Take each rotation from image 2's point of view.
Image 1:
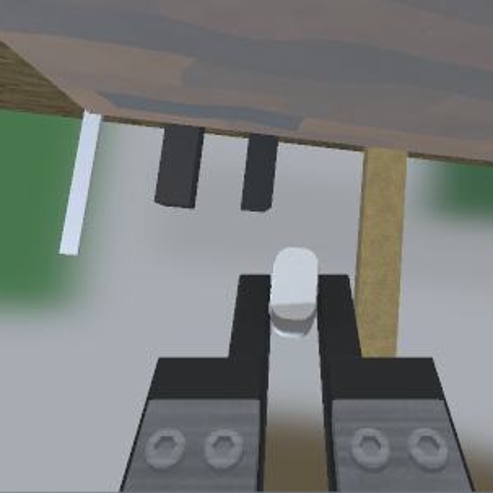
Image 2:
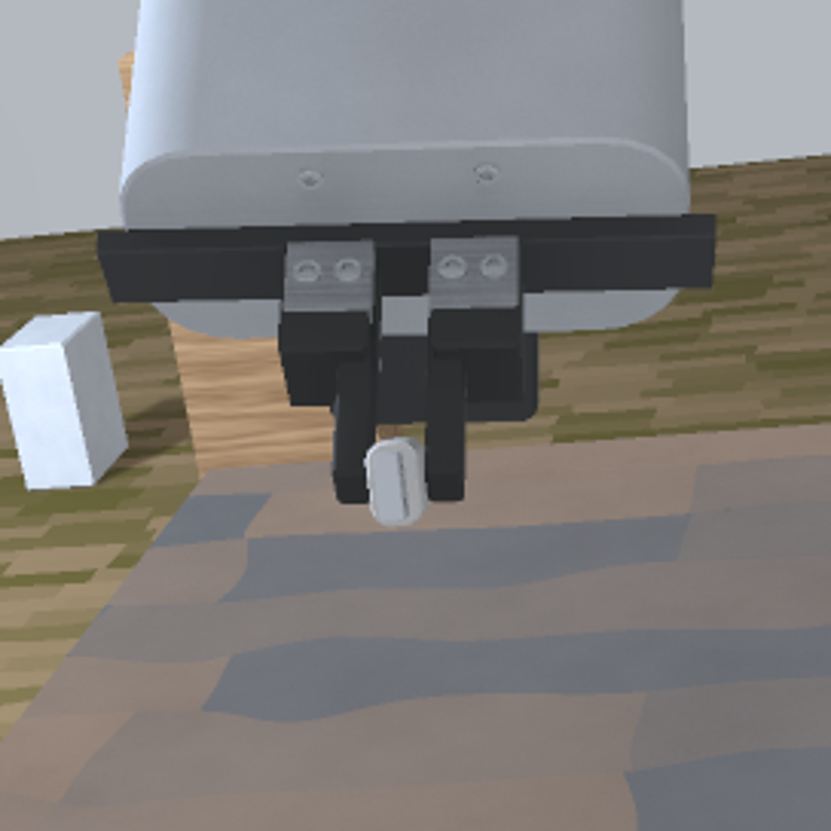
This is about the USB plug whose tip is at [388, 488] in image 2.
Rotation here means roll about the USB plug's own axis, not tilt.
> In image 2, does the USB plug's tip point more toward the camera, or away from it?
toward

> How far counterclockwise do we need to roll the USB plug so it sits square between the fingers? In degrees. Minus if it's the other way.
-6

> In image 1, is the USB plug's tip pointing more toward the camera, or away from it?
away
